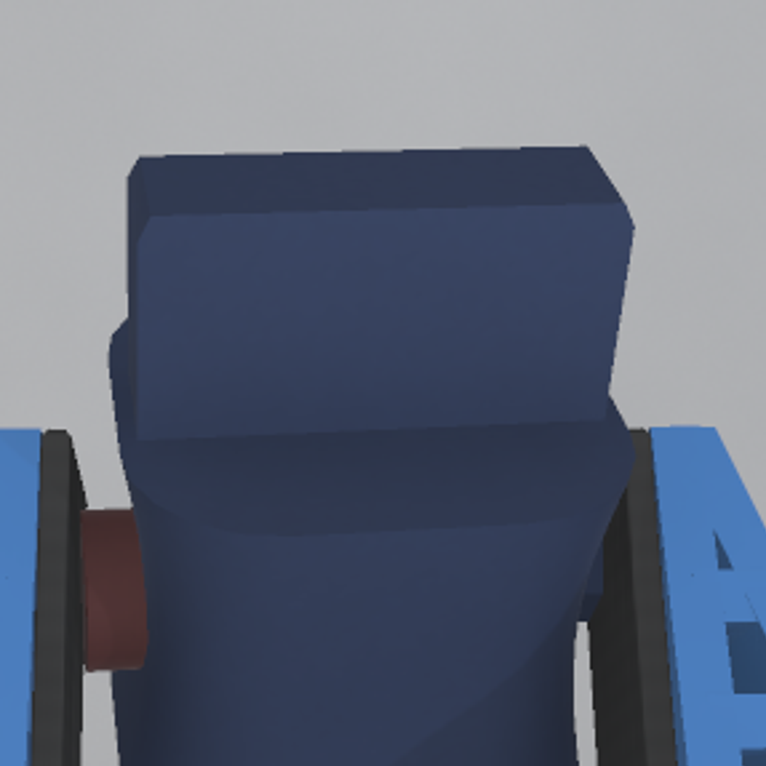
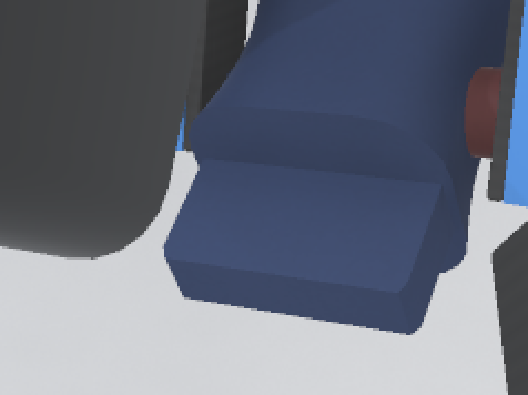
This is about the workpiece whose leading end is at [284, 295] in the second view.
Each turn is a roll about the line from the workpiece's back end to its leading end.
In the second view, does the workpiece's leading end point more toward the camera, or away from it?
Toward
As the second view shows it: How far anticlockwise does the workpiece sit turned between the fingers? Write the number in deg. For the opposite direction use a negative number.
+7
